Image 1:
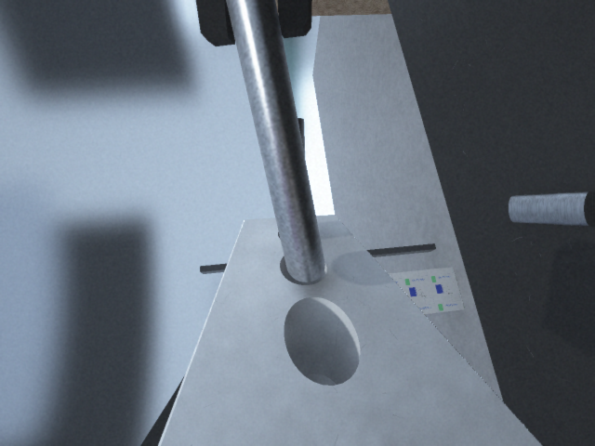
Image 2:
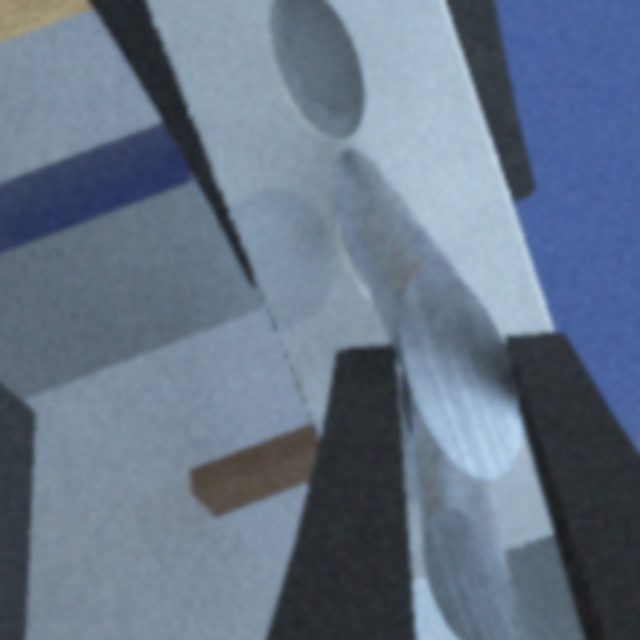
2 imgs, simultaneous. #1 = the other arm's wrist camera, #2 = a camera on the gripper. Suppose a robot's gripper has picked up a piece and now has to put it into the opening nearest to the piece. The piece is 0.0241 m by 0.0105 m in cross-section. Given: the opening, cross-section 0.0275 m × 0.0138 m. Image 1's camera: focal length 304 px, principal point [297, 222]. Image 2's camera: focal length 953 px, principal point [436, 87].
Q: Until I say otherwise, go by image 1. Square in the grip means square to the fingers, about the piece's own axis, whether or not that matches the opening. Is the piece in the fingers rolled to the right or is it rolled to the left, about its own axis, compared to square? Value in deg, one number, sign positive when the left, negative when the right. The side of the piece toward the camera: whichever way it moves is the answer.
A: -16
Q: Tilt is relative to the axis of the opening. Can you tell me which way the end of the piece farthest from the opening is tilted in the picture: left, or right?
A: Left
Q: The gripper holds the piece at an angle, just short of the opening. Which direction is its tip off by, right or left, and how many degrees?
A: Right, 9 degrees
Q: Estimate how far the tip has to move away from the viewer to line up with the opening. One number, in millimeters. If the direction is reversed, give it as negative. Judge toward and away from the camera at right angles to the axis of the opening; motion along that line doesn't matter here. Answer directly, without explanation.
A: 7
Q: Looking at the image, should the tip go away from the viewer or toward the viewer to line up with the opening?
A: away
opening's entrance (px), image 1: [302, 264]
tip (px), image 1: [305, 262]
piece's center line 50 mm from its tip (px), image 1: [264, 66]
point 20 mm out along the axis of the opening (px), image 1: [300, 199]
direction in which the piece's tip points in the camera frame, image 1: [0.20, 0.94, 0.26]
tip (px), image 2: [368, 215]
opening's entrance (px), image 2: [383, 246]
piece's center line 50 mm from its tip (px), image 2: [430, 321]
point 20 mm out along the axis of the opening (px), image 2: [384, 291]
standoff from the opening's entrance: 4 mm
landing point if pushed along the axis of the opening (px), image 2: [369, 208]
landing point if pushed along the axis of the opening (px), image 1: [305, 274]
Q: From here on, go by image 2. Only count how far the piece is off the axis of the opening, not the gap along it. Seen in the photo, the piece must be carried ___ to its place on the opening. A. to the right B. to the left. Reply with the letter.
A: A
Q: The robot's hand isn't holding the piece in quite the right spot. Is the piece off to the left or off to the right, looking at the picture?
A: It's off to the left.
